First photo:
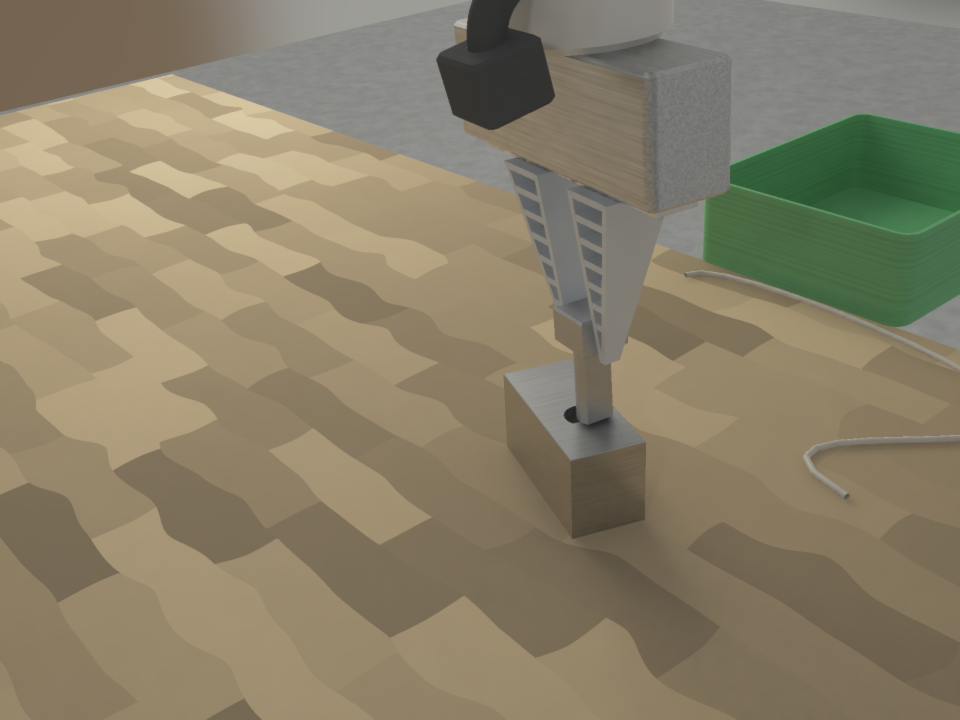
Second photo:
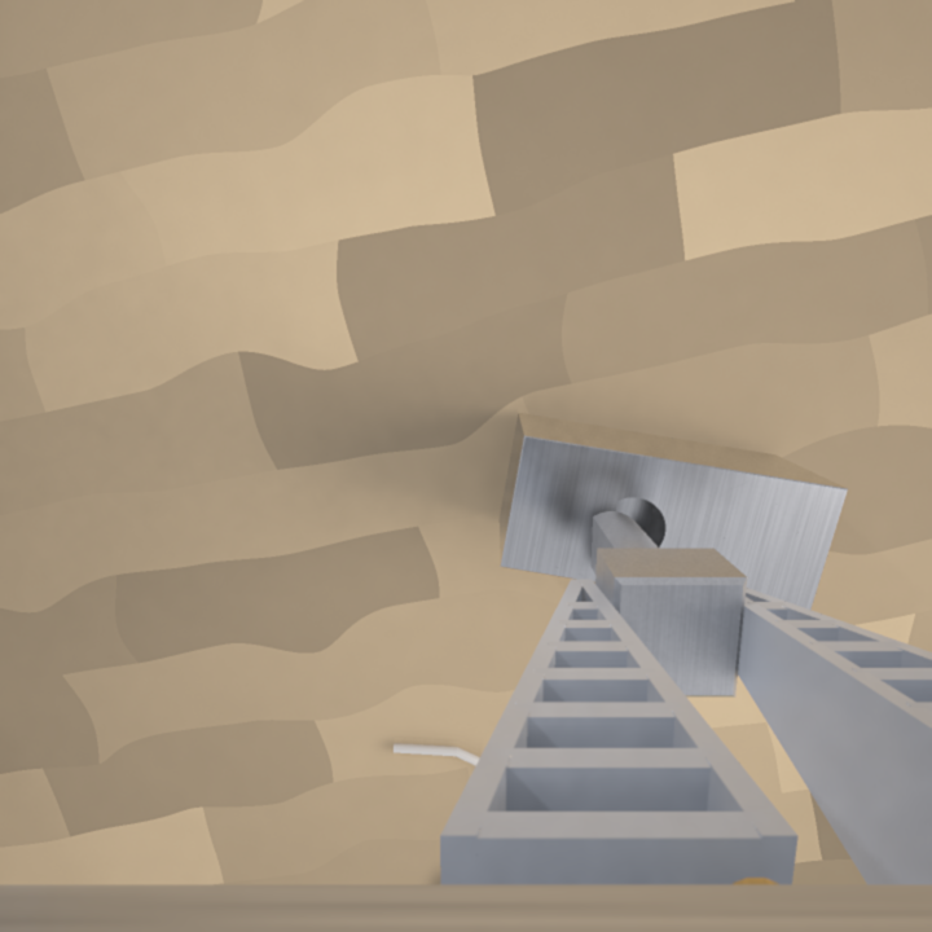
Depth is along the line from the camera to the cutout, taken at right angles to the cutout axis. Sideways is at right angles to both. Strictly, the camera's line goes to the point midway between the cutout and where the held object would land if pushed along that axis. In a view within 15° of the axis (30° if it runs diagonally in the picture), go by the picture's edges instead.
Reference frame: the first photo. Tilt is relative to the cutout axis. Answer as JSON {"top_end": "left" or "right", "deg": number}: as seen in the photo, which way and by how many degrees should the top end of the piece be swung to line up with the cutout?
{"top_end": "right", "deg": 2}

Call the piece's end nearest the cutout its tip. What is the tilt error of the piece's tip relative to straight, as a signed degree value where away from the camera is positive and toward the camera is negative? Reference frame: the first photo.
-2°

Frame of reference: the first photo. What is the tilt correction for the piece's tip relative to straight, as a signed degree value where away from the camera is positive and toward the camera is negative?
+2°

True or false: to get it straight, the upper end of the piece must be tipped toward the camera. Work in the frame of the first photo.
True

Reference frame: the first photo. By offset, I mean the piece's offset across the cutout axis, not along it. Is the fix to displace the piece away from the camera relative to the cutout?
Yes

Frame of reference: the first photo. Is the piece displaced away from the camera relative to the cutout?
No

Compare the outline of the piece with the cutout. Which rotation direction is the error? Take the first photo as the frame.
Counterclockwise

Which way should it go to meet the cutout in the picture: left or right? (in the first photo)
Left
